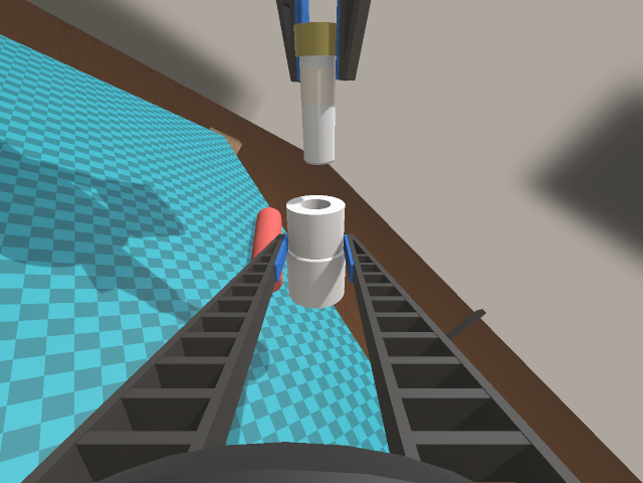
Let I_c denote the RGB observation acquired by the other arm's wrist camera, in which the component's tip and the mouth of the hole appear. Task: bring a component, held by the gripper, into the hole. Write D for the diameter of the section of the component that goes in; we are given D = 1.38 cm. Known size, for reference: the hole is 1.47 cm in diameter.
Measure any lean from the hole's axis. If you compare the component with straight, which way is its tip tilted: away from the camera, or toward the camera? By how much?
Away from the camera, 5 degrees
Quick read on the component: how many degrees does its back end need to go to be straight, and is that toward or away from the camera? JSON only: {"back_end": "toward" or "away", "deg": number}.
{"back_end": "away", "deg": 5}
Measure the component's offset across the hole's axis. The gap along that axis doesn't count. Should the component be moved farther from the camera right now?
No
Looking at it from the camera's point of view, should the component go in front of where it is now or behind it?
front
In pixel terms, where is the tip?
(319, 160)
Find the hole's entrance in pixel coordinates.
(315, 204)
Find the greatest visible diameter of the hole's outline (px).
31
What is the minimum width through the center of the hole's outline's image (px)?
10
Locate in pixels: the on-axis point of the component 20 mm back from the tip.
(318, 112)
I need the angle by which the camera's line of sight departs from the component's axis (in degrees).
74
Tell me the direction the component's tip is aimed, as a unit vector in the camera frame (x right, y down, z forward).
[0.02, 0.84, 0.54]
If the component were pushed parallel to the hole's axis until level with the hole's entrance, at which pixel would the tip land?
(319, 202)
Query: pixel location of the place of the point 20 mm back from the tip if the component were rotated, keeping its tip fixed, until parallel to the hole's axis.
(319, 112)
